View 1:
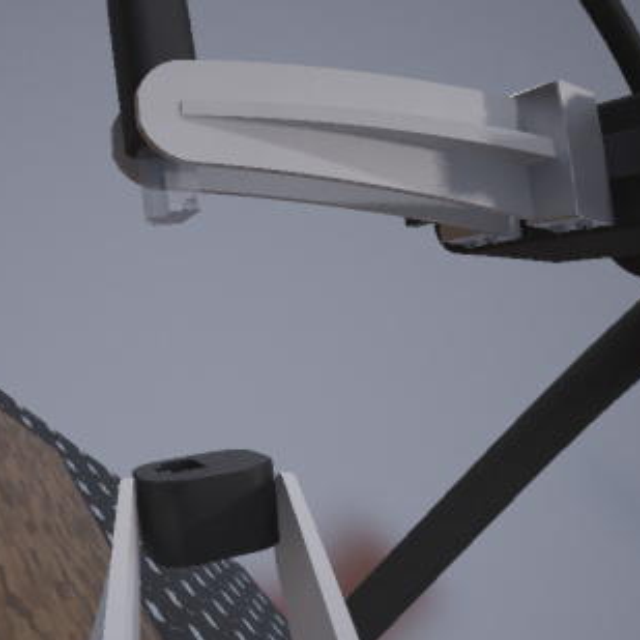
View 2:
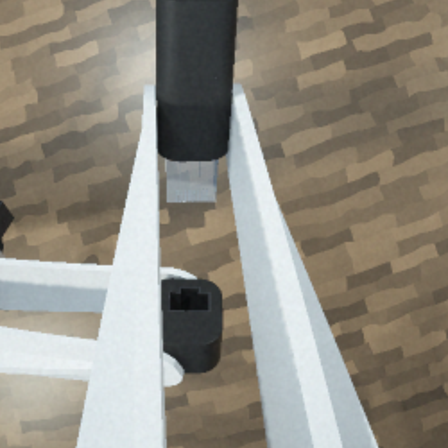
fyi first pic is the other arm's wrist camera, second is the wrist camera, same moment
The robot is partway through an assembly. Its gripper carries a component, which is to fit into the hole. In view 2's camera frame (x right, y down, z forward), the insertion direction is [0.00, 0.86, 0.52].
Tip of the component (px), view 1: [176, 218]
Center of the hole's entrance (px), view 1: [182, 465]
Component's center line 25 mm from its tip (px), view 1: [160, 102]
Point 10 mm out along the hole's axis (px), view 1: [176, 415]
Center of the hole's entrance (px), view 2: [189, 301]
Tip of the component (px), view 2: [190, 193]
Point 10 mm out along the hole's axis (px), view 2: [189, 280]
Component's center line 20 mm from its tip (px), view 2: [192, 125]
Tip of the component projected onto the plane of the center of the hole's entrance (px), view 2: [189, 315]
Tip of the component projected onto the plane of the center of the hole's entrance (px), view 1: [207, 460]

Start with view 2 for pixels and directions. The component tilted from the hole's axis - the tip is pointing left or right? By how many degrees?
1° left

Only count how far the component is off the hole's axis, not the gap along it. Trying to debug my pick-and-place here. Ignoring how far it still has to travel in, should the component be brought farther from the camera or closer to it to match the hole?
Farther

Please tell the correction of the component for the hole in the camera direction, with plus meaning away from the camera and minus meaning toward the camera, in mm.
+5.2 mm

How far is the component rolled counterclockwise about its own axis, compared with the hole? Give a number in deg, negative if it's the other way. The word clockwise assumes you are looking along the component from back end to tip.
5

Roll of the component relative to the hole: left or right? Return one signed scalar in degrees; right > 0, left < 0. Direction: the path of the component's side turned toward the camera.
5

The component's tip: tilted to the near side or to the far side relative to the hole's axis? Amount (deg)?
0°

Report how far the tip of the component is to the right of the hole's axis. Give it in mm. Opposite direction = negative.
0.2

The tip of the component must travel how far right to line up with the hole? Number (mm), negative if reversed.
-0.2
